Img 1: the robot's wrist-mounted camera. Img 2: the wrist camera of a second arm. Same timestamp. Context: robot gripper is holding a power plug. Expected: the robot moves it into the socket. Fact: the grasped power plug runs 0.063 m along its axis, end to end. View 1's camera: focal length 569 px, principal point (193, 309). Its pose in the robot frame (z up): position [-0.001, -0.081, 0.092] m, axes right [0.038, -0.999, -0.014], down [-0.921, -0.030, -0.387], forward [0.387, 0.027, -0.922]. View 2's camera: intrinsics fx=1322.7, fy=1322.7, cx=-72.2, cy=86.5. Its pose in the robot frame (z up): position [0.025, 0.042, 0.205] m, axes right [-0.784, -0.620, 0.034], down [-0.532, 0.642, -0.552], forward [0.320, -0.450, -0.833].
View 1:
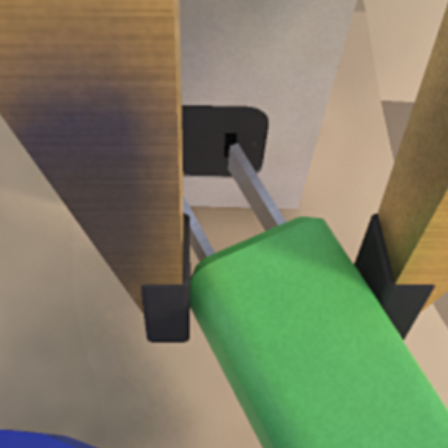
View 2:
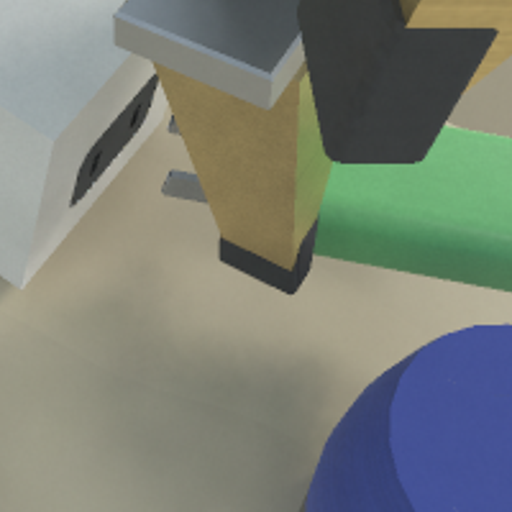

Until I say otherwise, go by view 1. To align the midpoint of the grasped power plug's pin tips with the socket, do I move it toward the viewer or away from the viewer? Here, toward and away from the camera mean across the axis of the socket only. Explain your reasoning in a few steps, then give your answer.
View 1: leading end at (199, 168), socket at (196, 144)
View 2: leading end at (168, 150), socket at (115, 139)
Let g be the gap along the axis, d the offset away from view 1's camera, and s the offset to the right in view 1
s ≈ 0.6 mm
In view 1 it looks 3.9 mm out along the axis: 0.78 g + 0.63 d = 3.9
In view 2 it looks 8.4 mm out along the axis: 0.98 g + 0.16 d + 0.1 s = 8.4
Solving: g = 9.4 mm, d = -5.4 mm
Answer: Away
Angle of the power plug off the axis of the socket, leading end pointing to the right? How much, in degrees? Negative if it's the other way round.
-28
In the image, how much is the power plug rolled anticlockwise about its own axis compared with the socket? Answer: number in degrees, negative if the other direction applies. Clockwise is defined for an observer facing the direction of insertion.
-1
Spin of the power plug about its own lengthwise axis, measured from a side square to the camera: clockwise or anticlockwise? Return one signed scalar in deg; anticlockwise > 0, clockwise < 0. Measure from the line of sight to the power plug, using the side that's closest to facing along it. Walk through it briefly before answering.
Across its leading end, its midline runs from (161, 183) to (235, 153)
Square to the camera, that would run from (164, 189) to (234, 146)
So it's rolled about 18° clockwise
Answer: -18
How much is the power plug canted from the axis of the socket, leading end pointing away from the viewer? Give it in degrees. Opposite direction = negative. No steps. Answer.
-1
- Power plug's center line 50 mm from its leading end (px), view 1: (351, 431)
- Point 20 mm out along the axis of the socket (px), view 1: (192, 237)
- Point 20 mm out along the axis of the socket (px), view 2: (211, 203)
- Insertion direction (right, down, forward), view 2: [-0.78, -0.53, 0.32]
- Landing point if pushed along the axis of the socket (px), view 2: (122, 120)
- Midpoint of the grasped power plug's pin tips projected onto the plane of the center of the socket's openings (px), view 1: (200, 124)
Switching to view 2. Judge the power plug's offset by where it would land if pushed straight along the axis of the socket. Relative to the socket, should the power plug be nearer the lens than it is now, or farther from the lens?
Farther
